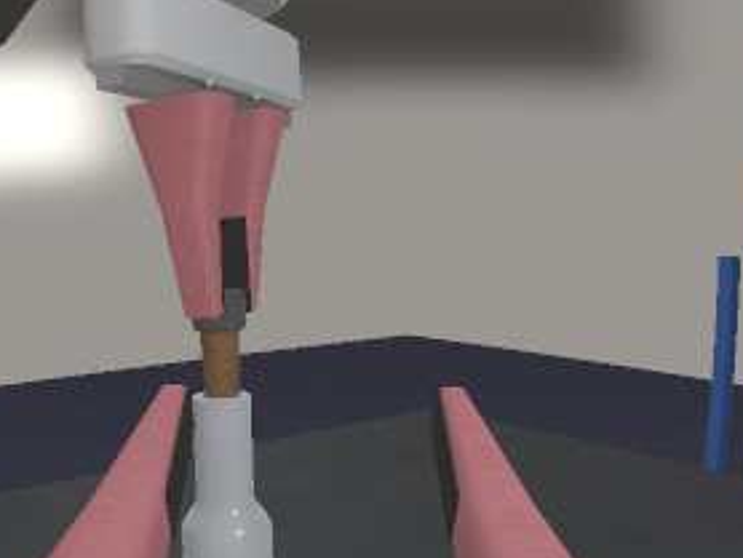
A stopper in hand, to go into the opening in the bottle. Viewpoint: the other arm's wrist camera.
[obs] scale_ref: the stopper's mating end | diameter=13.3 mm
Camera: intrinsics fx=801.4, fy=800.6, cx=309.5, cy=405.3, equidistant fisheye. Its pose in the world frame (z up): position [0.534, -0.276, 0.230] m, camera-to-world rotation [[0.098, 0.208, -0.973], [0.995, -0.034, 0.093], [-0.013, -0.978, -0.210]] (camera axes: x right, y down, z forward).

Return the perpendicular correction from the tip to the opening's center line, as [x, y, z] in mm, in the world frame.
[-0.2, -0.2, 0.0]
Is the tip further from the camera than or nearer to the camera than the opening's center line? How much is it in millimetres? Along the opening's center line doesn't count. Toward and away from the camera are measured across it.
Unclear from this view: probably between 13.0 mm nearer and 8.0 mm further. I'd look again from closer, or from another side.
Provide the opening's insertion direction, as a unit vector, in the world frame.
[0.00, 0.00, -1.00]
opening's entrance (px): [221, 395]
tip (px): [221, 394]
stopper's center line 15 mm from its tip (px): [220, 352]
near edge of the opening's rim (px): [221, 399]
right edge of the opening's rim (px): [241, 394]
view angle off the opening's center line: 79 deg
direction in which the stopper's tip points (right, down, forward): [0.02, 0.98, 0.21]
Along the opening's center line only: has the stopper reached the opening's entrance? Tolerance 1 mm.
yes
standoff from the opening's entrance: 0.2 mm
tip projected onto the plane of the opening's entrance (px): [221, 395]
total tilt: 0 deg
